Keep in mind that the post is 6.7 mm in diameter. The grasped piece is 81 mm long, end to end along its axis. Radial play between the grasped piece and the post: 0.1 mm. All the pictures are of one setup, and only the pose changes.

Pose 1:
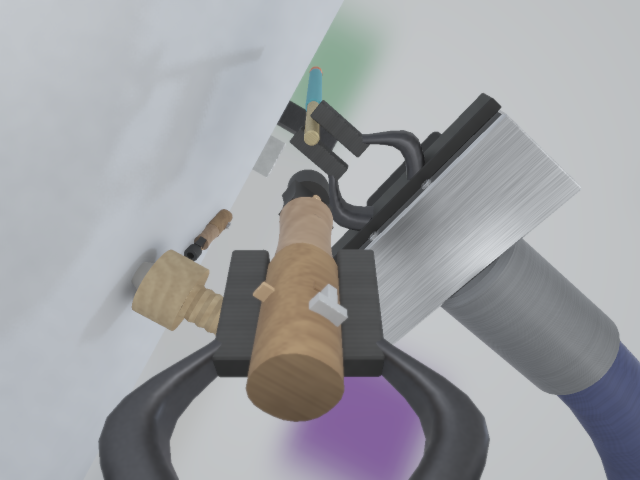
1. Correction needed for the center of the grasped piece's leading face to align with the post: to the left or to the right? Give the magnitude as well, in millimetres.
0.0 mm

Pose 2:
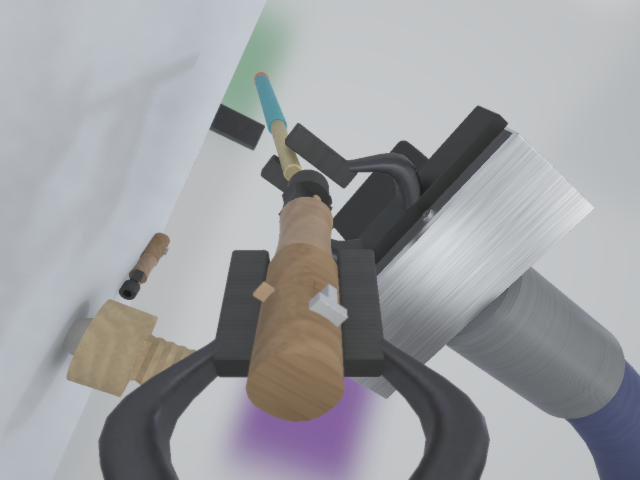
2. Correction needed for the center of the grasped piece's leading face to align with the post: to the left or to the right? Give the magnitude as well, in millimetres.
left, 3.0 mm

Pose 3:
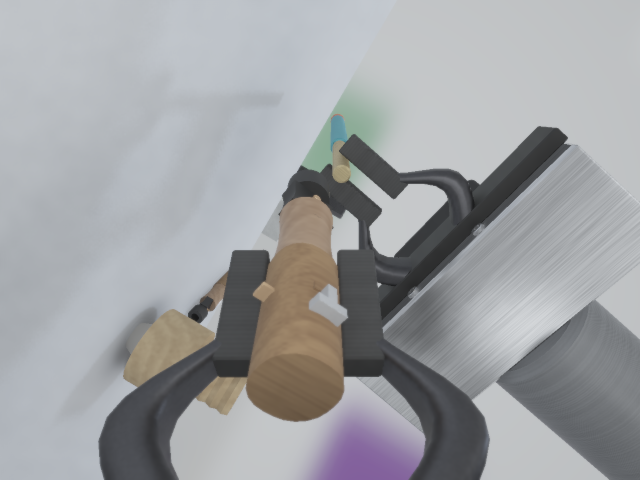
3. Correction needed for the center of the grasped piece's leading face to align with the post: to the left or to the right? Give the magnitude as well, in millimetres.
right, 11.2 mm

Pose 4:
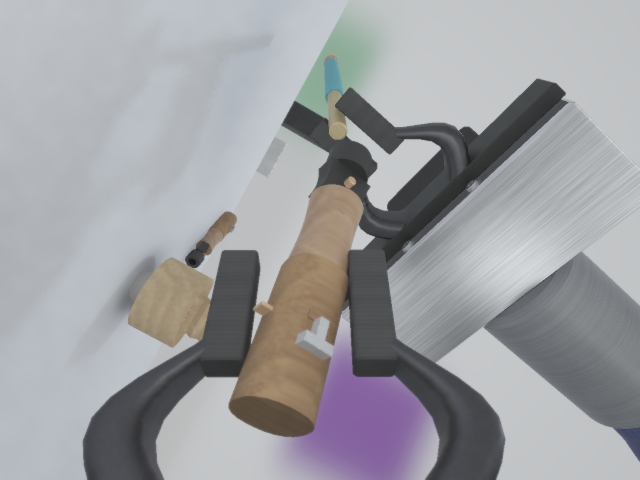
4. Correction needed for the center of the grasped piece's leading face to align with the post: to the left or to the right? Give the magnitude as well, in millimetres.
left, 2.9 mm

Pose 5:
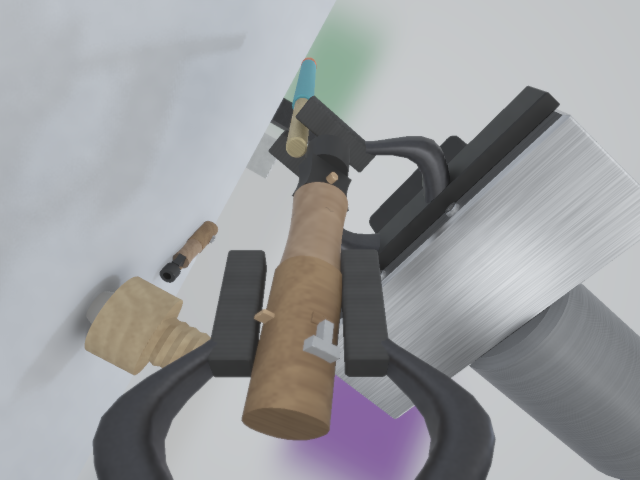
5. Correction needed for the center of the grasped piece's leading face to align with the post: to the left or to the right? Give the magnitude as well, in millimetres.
left, 9.9 mm
